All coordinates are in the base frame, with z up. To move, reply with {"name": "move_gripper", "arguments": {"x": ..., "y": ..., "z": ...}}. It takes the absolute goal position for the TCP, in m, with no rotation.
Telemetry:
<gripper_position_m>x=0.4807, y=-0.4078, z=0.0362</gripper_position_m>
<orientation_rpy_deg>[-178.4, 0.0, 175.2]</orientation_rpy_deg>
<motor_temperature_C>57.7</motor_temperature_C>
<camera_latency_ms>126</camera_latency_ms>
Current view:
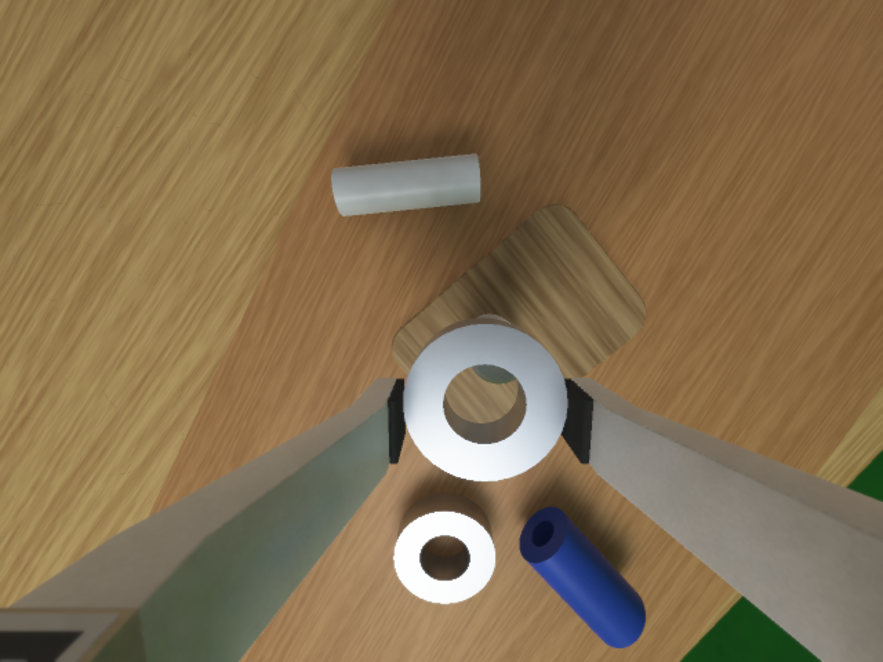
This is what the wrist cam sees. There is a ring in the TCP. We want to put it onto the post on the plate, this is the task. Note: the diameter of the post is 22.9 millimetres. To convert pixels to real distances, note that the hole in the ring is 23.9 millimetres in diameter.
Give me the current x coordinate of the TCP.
0.4807 m
